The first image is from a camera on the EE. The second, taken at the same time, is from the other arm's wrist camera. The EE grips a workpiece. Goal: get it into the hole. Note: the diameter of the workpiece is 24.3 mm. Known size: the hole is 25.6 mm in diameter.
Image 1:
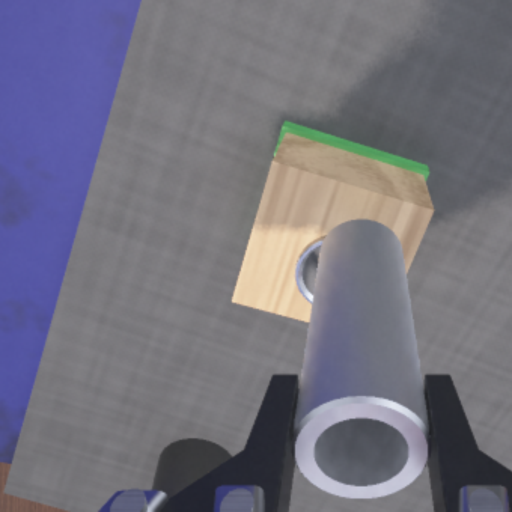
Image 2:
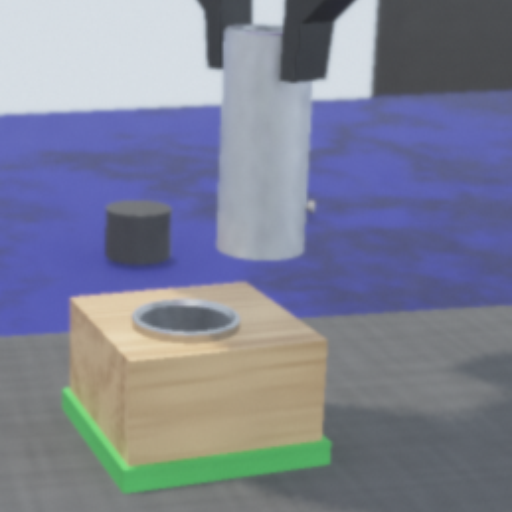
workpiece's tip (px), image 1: (361, 255)
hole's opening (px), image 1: (339, 277)
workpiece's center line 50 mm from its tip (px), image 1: (361, 399)
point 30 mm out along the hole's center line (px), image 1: (334, 340)
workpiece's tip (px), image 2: (259, 248)
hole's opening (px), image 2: (185, 315)
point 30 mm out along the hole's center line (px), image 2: (188, 211)
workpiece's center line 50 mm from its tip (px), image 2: (267, 69)
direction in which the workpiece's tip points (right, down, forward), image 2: [-0.02, 0.96, 0.27]
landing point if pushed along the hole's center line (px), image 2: (257, 309)
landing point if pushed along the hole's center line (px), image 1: (361, 225)

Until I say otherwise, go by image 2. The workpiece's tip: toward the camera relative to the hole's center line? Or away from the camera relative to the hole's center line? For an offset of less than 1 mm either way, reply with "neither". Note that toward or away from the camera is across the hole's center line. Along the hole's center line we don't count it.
away

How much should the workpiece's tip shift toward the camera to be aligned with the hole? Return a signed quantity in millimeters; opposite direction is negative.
+7.8

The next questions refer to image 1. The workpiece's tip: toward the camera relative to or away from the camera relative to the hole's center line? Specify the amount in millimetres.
toward, 20.5 mm

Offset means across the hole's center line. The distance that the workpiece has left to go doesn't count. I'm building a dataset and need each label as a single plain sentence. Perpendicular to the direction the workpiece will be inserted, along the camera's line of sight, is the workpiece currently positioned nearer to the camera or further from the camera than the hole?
It is positioned nearer to the camera.
